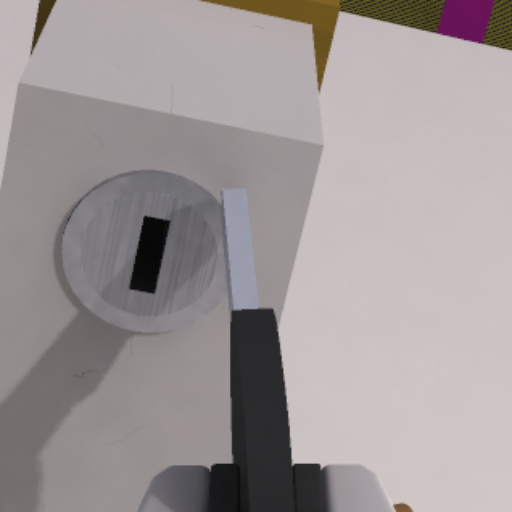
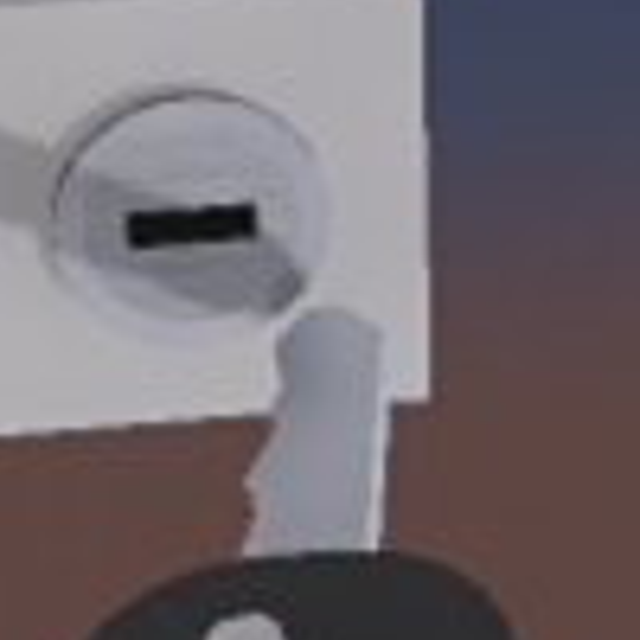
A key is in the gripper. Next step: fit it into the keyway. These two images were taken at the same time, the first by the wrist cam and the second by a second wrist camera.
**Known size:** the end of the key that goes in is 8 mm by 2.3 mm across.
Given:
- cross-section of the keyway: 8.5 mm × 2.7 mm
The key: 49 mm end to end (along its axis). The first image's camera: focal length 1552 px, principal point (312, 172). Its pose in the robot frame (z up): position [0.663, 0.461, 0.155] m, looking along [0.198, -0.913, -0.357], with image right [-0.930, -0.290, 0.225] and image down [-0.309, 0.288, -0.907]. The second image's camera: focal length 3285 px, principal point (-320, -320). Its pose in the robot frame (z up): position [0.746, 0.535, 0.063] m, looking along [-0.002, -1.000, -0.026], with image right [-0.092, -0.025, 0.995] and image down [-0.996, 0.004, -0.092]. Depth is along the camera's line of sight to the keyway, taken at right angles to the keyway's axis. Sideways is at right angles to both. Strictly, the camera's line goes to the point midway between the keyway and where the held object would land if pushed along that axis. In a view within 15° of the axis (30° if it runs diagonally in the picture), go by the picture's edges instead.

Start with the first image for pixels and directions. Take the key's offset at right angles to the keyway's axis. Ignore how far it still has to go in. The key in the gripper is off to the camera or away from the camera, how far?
To the camera, 7.5 mm.

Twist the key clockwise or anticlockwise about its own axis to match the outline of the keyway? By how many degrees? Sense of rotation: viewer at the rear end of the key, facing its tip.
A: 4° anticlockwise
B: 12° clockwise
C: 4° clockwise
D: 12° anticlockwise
B

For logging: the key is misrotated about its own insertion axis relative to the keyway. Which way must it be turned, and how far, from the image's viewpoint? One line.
clockwise 12 degrees

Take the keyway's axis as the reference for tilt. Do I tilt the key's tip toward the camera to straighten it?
No.

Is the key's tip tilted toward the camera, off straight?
Yes.

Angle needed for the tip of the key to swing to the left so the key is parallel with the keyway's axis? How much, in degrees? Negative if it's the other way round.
-6

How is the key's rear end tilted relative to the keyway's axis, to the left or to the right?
Right
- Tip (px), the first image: (232, 201)
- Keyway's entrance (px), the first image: (149, 255)
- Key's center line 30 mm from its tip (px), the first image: (254, 422)
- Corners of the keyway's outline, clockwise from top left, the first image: (144, 215), (170, 220), (154, 293), (128, 288)
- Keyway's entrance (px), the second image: (191, 225)
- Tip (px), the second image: (327, 321)
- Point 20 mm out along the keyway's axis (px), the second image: (244, 391)
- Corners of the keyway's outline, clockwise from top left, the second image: (124, 212), (257, 201), (258, 238), (126, 250)
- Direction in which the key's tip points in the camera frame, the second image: [0.23, -0.46, 0.85]
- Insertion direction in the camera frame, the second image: [-0.01, -0.33, 0.94]
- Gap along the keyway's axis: 1.4 mm
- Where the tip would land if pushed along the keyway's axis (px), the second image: (323, 309)
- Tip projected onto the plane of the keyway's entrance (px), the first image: (232, 196)

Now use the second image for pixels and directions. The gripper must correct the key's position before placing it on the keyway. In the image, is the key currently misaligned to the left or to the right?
To the right

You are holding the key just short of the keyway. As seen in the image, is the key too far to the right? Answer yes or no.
Yes
